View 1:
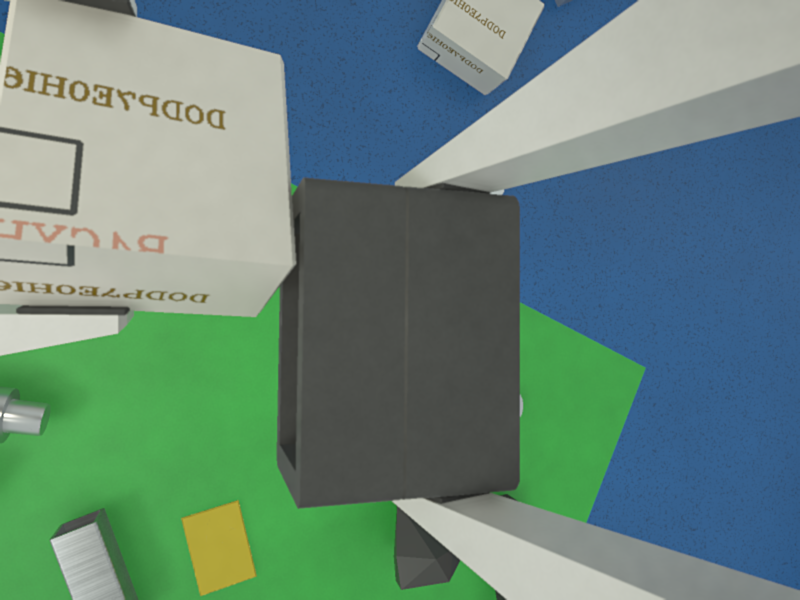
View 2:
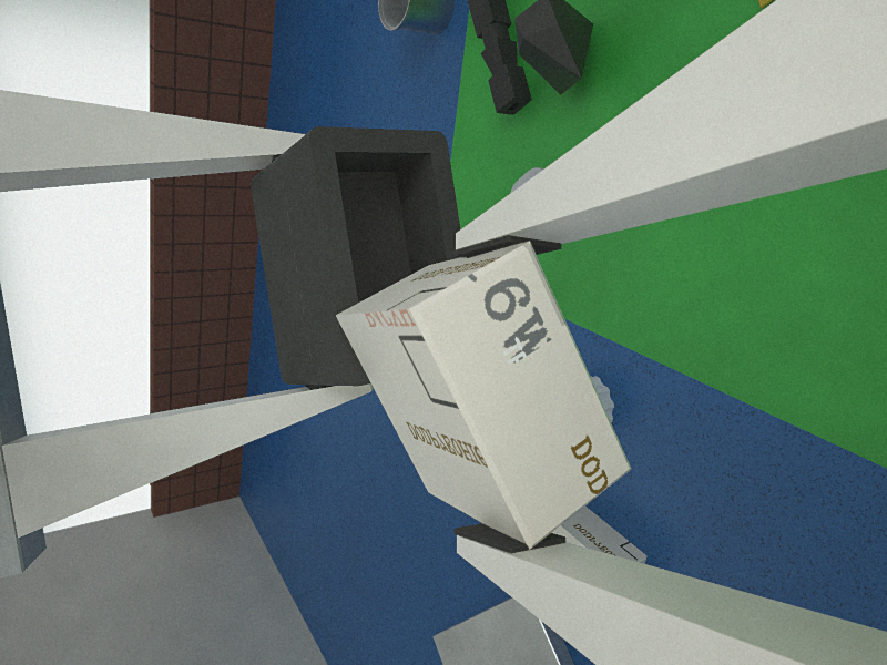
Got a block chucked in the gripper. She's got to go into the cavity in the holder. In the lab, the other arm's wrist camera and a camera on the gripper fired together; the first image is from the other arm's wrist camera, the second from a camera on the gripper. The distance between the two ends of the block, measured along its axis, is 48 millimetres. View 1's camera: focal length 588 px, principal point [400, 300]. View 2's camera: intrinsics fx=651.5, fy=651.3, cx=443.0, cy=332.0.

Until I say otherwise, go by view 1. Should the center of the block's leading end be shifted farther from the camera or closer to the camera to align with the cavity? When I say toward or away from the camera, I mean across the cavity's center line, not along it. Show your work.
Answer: View 1: leading end at [272, 188], cavity at [288, 338]
View 2: leading end at [426, 378], cavity at [400, 251]
Let g be the gap along the axis, d the offset away from view 1's camera, and s the offset downward in view 1
s ≈ -32.0 mm
In view 1 it looks 4.0 mm out along the axis: 0.99 g + 0.12 d + 0.02 s = 4.0
In view 2 it looks -3.5 mm out along the axis: 0.53 g + 0.81 d + 0.25 s = -3.5
Solving: g = 4.4 mm, d = 2.7 mm
So: closer
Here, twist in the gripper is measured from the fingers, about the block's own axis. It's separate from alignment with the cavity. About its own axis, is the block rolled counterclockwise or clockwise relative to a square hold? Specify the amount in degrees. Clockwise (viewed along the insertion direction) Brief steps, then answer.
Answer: Across its leading end, its midline runs from [268, 100] to [277, 289]
Square in the fingers, that would run from [283, 76] to [261, 297]
So it's rolled about 30° counterclockwise
So: 30° counterclockwise
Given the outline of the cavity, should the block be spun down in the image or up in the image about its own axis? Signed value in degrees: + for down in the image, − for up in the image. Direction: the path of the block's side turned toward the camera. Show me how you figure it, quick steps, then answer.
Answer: Across its leading end, its midline runs from [268, 100] to [277, 289]
Matched to the cavity, that would run from [278, 82] to [266, 298]
So it's rolled about 20° up in the image
So: 20
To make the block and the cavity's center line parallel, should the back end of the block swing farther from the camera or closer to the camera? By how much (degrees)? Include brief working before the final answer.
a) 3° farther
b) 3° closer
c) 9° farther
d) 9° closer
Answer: If it were straight, the block would be seen about 85° from end-on
It's seen about 76° from end-on
Its back end leans 85 - 76 = 9° closer to the camera, so its leading end points farther from the camera
So: c
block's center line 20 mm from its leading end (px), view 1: [173, 173]
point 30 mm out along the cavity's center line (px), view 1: [136, 338]
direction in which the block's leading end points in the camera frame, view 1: [0.89, 0.07, 0.46]
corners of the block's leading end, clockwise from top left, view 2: [340, 317], [425, 271], [504, 433], [428, 485]
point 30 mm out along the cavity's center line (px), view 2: [470, 229]
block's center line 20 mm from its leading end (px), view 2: [462, 384]
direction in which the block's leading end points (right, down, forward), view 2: [-0.41, 0.00, 0.91]
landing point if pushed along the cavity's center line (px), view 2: [418, 378]
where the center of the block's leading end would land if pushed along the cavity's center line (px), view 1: [291, 190]
